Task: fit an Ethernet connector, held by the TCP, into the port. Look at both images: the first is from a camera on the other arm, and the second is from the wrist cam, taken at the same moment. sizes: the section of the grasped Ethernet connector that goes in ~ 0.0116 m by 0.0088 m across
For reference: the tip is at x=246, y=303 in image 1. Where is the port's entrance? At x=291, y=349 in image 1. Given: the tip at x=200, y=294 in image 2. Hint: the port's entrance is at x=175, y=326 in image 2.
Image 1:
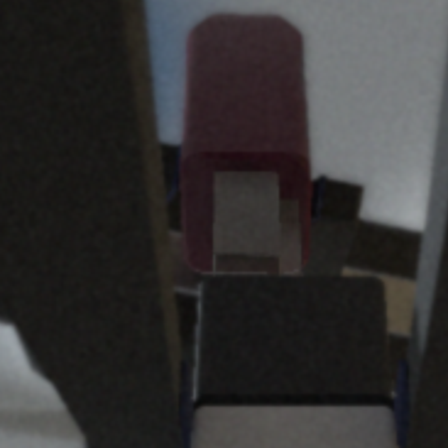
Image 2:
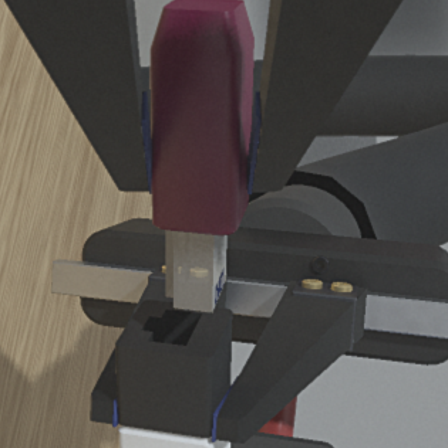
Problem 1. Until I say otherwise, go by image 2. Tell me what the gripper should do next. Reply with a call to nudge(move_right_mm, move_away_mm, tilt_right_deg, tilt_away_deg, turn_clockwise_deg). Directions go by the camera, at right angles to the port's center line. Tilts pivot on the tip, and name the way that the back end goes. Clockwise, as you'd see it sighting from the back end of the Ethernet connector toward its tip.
nudge(-4.3, 1.1, -1, 2, 1)
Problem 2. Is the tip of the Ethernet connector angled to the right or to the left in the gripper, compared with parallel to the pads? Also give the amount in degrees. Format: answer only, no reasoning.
1° left
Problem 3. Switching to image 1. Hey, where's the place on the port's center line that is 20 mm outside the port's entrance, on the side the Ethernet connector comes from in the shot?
x=290, y=224
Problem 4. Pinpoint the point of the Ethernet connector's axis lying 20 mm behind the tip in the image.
x=245, y=191
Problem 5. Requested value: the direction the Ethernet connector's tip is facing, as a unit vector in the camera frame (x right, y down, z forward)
[0.02, 0.73, -0.68]
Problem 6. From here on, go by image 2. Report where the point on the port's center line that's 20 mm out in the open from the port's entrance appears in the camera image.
x=174, y=222
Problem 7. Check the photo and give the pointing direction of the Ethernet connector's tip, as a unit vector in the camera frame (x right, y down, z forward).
[-0.01, 0.92, 0.39]
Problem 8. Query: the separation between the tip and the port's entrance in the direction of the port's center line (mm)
7
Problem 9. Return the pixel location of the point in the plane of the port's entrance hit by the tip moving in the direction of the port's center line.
x=200, y=329
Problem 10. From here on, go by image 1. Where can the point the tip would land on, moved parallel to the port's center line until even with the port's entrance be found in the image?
x=245, y=349
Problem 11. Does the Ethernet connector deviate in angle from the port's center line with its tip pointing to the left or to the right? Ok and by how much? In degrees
1° right
